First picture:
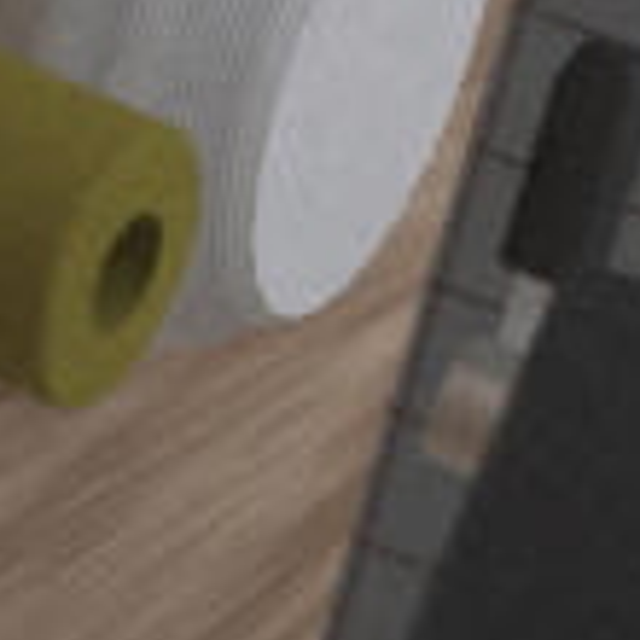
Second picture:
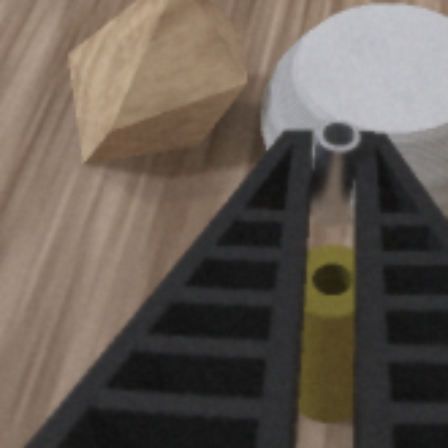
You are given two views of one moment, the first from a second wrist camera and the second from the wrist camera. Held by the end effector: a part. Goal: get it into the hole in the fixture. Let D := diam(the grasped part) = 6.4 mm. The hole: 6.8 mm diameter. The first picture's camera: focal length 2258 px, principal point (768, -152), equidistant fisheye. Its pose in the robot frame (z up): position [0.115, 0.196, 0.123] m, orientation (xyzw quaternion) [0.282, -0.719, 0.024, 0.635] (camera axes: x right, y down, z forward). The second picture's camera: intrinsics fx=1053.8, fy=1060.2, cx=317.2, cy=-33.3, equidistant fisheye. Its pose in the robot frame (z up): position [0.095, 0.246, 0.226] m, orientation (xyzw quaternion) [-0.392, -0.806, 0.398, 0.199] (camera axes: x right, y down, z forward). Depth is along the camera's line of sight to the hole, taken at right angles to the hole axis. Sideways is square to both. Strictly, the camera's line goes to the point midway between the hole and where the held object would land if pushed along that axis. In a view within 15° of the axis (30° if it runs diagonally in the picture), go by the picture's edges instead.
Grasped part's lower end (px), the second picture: (328, 210)
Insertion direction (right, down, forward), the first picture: [-0.93, -0.32, 0.19]
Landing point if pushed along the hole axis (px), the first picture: (134, 254)
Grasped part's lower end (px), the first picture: (454, 395)
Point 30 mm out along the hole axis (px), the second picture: (336, 162)
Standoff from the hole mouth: 18 mm
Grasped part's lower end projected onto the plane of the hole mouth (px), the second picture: (326, 277)
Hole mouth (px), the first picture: (127, 273)
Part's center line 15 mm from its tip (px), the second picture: (337, 146)
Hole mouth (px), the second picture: (332, 279)
